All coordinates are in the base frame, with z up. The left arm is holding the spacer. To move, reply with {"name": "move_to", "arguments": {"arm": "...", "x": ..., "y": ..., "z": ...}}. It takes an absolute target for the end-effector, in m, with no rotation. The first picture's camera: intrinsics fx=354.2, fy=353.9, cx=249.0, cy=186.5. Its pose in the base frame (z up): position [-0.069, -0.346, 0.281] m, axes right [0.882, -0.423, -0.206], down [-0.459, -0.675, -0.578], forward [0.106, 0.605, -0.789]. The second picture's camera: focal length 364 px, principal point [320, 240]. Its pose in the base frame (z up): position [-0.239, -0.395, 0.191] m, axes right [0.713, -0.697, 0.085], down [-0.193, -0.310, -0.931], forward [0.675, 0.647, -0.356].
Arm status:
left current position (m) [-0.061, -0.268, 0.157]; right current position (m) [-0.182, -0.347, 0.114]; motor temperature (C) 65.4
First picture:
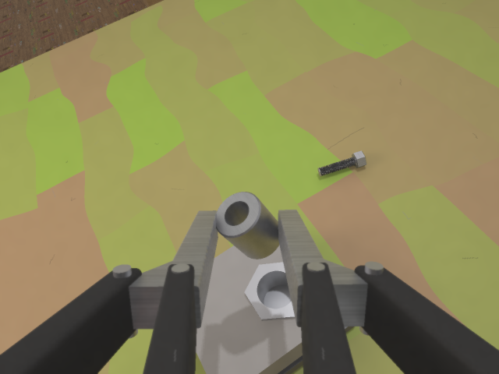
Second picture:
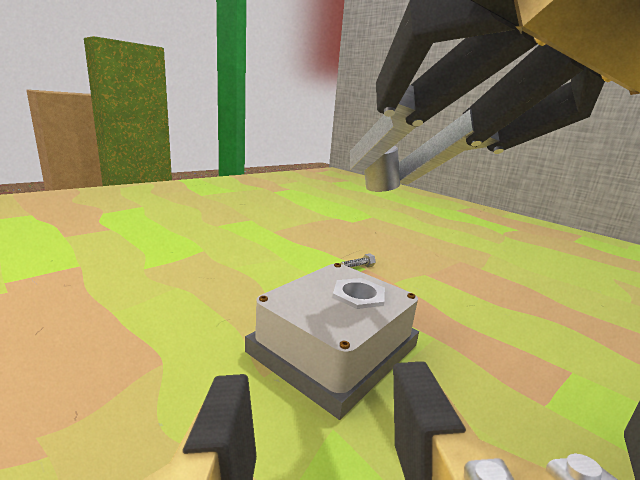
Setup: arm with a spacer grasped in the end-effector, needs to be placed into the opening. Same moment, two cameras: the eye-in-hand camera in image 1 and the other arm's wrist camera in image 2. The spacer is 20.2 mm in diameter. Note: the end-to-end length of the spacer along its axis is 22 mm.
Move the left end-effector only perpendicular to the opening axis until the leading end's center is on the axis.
{"name": "move_to", "arguments": {"arm": "left", "x": -0.063, "y": -0.263, "z": 0.157}}

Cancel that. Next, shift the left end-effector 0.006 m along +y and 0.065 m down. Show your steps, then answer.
Now at [-0.061, -0.268, 0.157]
Move by [0.000, 0.006, -0.065]
x: -0.061 + 0.000 = -0.061
y: -0.268 + 0.006 = -0.262
z: 0.157 - 0.065 = 0.092
So: {"name": "move_to", "arguments": {"arm": "left", "x": -0.061, "y": -0.262, "z": 0.092}}
